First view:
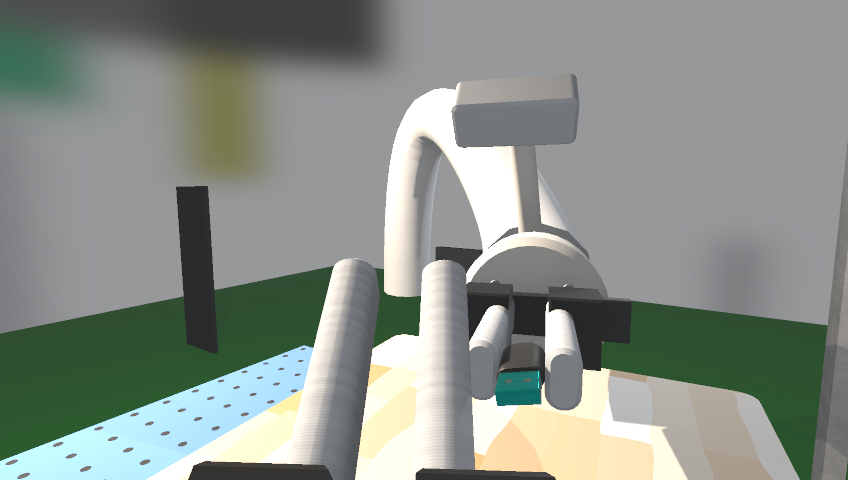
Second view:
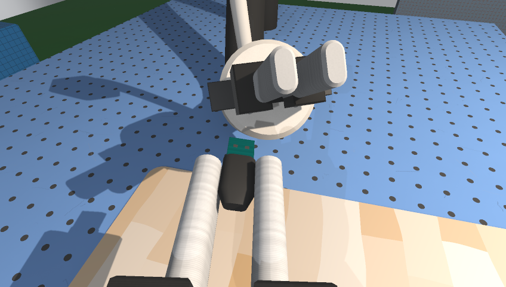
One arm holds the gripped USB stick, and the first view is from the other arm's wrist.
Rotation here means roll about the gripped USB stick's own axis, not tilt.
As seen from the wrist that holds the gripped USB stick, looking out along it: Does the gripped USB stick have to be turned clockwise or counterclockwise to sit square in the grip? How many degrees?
Counterclockwise, 10°

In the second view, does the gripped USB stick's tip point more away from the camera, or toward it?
Away

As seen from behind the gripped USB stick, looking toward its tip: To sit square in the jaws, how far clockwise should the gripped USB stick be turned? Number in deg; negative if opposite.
-10
